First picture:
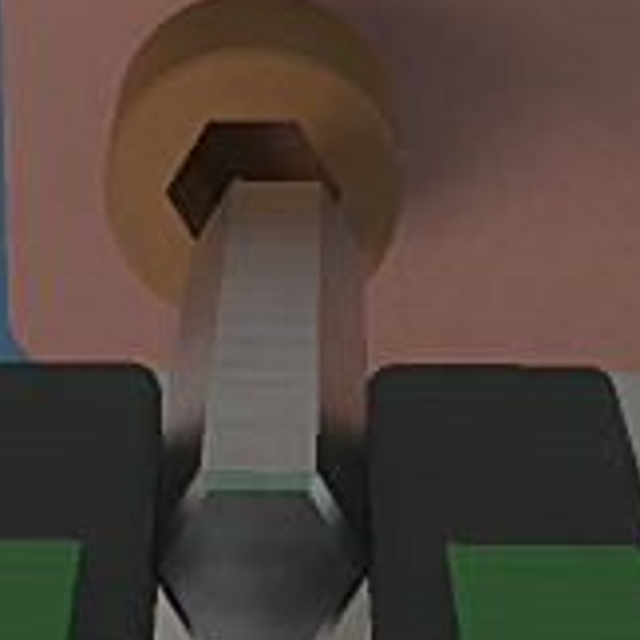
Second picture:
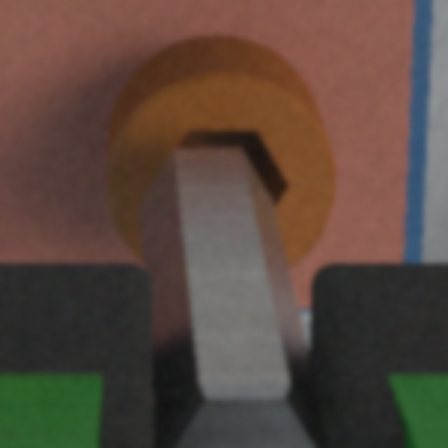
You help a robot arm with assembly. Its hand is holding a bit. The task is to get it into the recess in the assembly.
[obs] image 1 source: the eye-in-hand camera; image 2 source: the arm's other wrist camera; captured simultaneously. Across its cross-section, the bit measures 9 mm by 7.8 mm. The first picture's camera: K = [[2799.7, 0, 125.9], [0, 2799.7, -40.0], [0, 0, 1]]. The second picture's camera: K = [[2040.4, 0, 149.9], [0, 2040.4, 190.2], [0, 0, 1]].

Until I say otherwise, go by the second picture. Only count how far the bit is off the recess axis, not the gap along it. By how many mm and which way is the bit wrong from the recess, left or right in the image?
1 mm left
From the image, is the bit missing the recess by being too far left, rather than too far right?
Yes
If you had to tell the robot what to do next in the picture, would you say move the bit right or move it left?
I'd say move it right.
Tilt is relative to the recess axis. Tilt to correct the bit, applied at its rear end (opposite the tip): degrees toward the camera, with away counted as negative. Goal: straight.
2°
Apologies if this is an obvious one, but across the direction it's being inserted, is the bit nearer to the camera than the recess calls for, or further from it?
nearer
